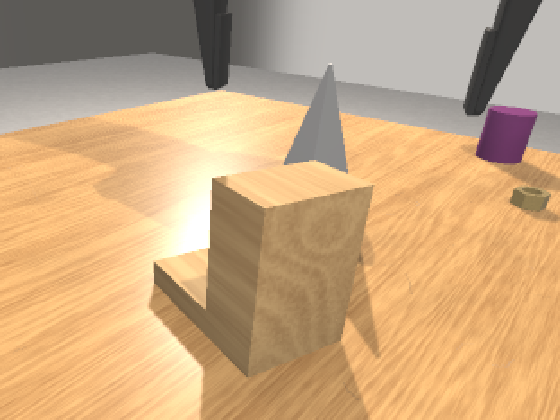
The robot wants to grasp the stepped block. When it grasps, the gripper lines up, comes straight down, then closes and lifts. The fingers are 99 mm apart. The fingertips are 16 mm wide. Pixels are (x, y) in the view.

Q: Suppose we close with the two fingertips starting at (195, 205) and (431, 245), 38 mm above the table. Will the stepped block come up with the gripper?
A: No.
